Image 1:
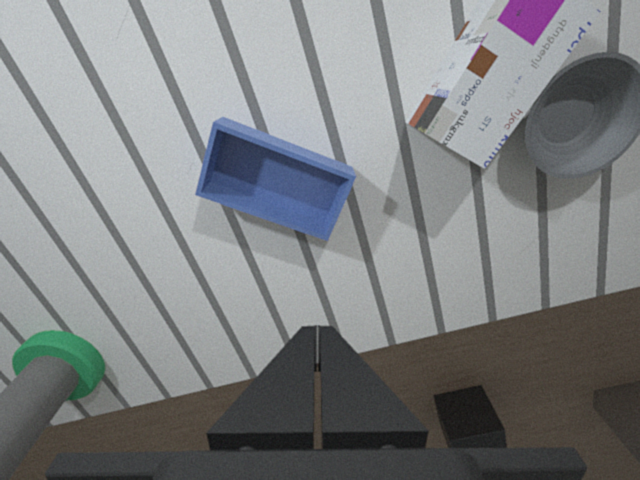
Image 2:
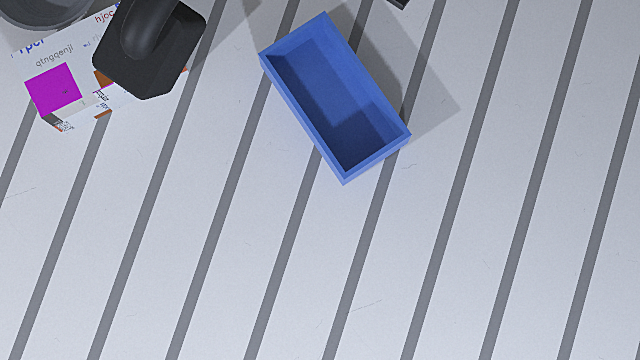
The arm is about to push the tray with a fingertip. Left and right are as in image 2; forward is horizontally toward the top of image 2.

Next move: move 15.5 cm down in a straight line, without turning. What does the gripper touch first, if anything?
Nothing
